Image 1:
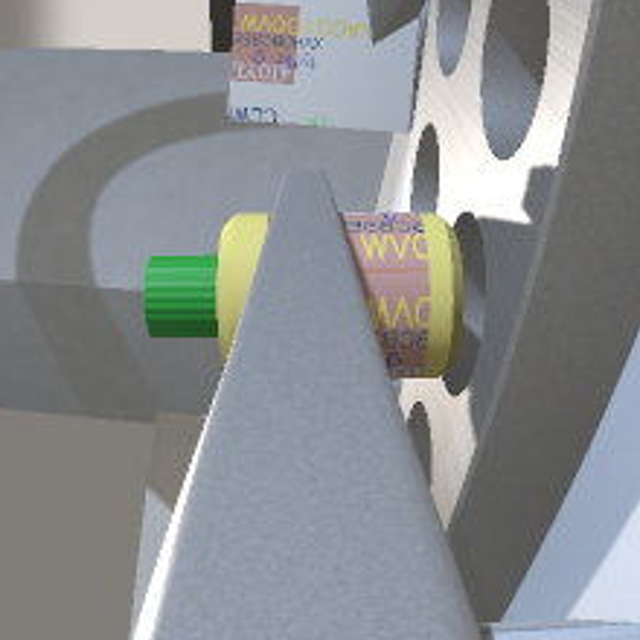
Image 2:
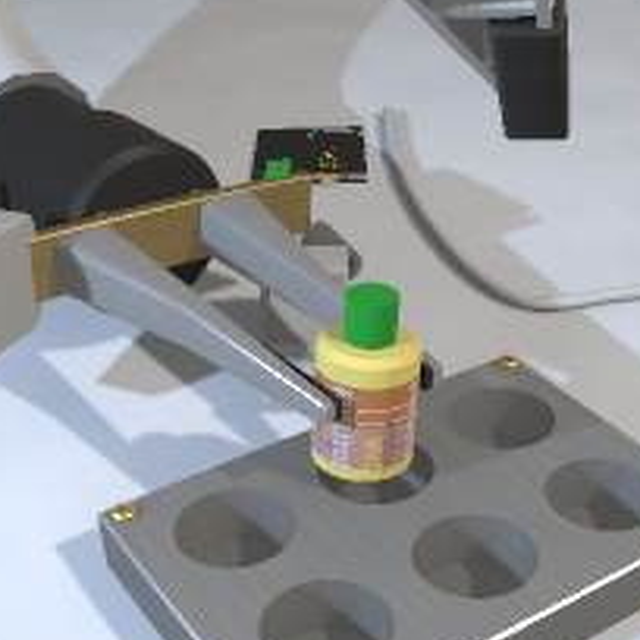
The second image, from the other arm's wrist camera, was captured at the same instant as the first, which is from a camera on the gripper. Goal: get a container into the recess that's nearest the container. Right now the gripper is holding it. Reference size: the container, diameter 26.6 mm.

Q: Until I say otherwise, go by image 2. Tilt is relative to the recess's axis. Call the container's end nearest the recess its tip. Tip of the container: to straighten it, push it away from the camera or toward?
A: Away
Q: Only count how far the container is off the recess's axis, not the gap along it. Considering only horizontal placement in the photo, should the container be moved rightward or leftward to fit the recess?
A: It should be moved rightward.
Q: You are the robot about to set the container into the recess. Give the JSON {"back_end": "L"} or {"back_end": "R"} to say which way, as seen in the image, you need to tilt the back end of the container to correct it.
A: {"back_end": "L"}
